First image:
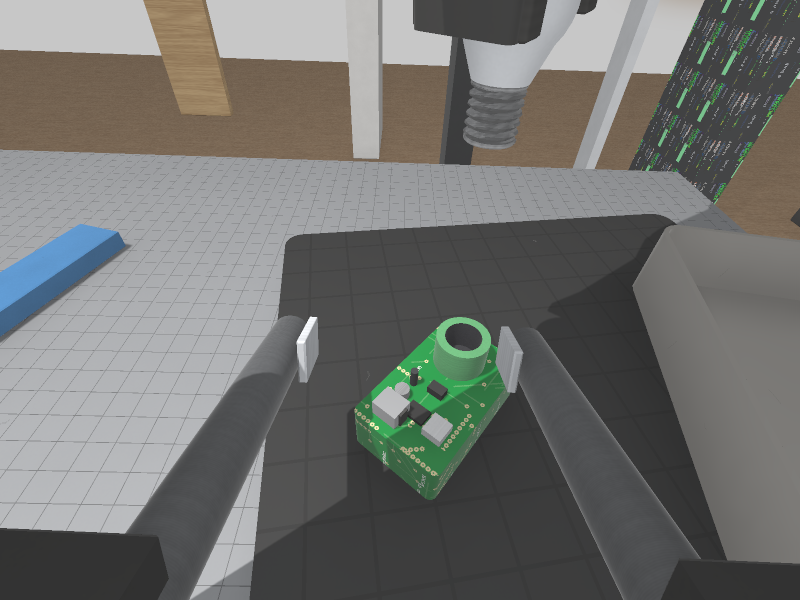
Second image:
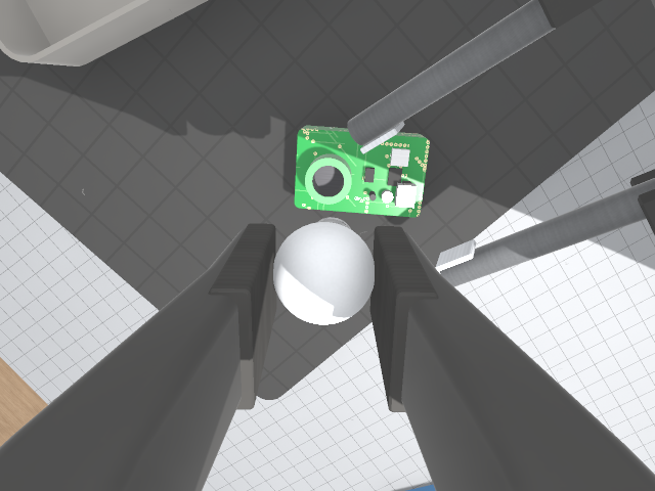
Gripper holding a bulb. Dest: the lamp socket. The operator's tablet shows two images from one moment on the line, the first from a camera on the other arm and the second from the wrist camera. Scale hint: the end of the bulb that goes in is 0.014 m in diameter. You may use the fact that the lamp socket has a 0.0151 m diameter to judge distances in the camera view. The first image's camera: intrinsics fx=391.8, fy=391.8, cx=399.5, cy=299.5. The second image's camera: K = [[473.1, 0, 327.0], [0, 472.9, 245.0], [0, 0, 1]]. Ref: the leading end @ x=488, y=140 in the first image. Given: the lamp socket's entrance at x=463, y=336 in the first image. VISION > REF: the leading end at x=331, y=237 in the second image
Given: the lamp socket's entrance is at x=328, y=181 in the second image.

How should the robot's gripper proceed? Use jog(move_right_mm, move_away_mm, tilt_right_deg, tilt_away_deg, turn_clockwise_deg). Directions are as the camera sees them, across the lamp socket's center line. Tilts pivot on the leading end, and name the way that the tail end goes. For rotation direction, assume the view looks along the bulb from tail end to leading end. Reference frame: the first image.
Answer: jog(4.3, 3.8, -1, -1, 0)
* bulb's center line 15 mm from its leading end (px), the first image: x=501, y=75
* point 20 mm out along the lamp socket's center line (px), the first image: x=471, y=300
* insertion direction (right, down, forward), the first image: [-0.03, 0.73, 0.68]
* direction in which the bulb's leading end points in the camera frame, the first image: [-0.04, 0.74, 0.67]
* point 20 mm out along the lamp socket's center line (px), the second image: x=325, y=190
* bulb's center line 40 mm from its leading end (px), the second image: x=320, y=288
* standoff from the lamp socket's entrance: 8.0 cm
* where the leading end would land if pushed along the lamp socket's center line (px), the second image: x=338, y=187
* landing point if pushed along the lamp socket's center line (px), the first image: x=451, y=341
